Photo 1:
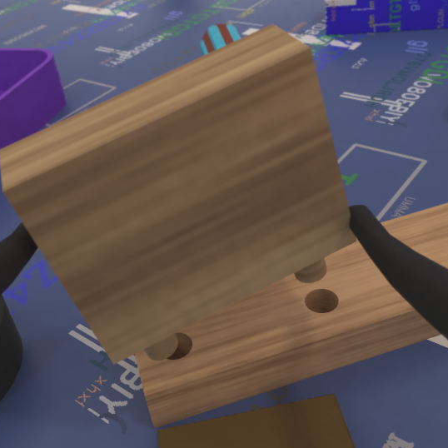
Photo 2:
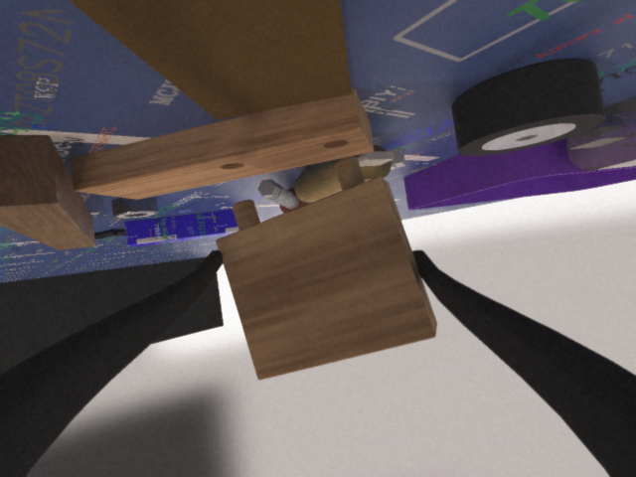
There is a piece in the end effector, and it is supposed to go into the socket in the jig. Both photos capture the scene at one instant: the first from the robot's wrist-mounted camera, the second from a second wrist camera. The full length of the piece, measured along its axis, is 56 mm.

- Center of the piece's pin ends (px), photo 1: (238, 309)
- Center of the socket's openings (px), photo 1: (249, 322)
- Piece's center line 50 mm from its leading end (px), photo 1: (159, 125)
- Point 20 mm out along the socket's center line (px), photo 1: (240, 259)
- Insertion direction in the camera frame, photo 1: [0.14, 0.83, 0.54]
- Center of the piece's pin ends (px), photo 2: (291, 182)
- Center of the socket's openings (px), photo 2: (282, 155)
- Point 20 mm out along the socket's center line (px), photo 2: (290, 215)
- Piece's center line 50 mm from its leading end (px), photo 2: (341, 335)
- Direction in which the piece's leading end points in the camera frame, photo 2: [-0.31, -0.95, 0.08]
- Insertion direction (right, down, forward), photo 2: [-0.14, -0.99, 0.04]
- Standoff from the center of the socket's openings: 10 mm
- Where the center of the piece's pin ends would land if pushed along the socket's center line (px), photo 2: (286, 150)
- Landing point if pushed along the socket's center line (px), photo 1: (242, 341)
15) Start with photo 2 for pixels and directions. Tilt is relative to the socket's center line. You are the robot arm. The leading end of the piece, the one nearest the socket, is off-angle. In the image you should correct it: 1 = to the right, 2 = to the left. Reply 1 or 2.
1
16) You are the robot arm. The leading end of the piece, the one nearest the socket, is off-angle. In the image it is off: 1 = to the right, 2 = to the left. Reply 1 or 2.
2
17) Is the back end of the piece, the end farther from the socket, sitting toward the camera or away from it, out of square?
Toward the camera
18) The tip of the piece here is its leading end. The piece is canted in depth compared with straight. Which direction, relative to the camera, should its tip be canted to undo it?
Toward the camera
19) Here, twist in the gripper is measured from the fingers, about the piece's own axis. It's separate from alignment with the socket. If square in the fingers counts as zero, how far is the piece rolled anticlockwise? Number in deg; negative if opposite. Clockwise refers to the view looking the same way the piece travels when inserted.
19
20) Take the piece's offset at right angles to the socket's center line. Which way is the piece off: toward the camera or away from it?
Toward the camera, 6 mm.
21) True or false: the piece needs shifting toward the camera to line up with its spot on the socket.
False
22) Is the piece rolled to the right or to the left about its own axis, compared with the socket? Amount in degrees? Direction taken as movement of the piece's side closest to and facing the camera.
Left, 4°
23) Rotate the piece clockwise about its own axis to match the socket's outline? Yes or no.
Yes
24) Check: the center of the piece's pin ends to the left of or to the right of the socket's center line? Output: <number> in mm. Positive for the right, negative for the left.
2
